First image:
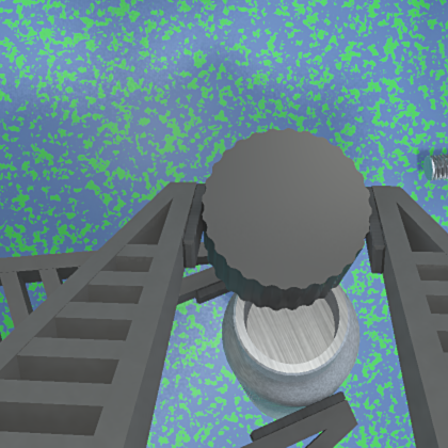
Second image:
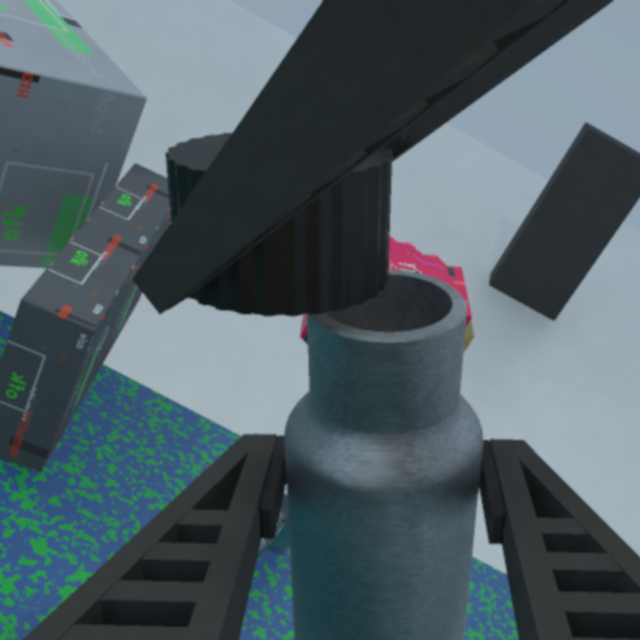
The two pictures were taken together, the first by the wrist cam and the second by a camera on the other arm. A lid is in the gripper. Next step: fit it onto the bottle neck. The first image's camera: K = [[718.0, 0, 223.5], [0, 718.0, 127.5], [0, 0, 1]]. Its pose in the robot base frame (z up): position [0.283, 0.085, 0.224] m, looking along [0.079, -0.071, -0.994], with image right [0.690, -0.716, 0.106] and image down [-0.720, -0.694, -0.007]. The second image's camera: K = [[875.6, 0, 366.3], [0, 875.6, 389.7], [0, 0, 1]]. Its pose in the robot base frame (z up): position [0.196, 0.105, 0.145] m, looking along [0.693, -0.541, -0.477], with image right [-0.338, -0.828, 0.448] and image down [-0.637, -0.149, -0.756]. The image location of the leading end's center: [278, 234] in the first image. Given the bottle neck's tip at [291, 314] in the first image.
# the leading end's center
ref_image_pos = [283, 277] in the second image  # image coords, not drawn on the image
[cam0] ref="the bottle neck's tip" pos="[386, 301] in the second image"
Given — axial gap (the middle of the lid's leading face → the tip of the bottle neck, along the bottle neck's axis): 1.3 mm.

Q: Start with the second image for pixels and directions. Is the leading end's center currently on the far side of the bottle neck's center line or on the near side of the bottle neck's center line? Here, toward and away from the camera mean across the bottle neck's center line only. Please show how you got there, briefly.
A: Leading end at [283, 277], bottle neck at [386, 301]
Gap along the axis ≈ 1.3 mm
Pushed straight on, it lands at [283, 286]
Its miss has a component of 15.6 px to the far side
Scale that way ≈ 3.42 px/mm
Offset = 15.6 / 3.42 = 4.6 mm
So: far side

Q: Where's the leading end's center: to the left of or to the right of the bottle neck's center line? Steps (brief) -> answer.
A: Leading end at [283, 277], bottle neck at [386, 301]
Gap along the axis ≈ 1.3 mm
Pushed straight on, it lands at [283, 286]
Its miss has a component of 103.0 px left
Scale that way ≈ 7.88 px/mm
Offset = 103.0 / 7.88 = 13.1 mm
So: left

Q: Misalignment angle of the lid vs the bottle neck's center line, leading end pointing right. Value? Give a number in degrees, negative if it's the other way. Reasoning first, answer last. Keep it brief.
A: Leading end at [283, 277]
10 mm back along its center line: [281, 199]
If it were straight, that would be at [279, 201]
The difference has a component of 1.4 px right
At about 8.19 px/mm, that's 1.4 / 8.19 = 0.2 mm
Its back end leans asin(0.2 / 10) = 1° that way, so its leading end points left
So: -1

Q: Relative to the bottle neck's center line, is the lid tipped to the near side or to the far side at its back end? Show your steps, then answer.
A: Leading end at [283, 277]
10 mm back along its center line: [281, 199]
If it were straight, that would be at [279, 201]
The difference has a component of 2.4 px to the far side
At about 2.83 px/mm, that's 2.4 / 2.83 = 0.8 mm
Its back end leans asin(0.8 / 10) = 5° that way, so its leading end points to the near side
So: far side

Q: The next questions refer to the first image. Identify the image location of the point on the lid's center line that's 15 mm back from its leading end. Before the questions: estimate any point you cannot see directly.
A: [286, 206]

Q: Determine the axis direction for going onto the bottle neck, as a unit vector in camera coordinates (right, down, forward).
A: [0.08, 0.41, 0.91]

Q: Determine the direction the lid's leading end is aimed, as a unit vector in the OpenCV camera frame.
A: [-0.01, 0.43, 0.90]

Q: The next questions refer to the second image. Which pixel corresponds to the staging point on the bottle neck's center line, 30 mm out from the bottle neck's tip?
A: [392, 47]

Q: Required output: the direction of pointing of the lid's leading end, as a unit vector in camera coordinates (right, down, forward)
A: [-0.02, 0.89, 0.45]

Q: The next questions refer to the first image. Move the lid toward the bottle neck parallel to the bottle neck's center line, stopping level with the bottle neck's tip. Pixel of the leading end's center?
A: [279, 236]

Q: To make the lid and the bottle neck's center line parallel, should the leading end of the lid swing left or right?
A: right
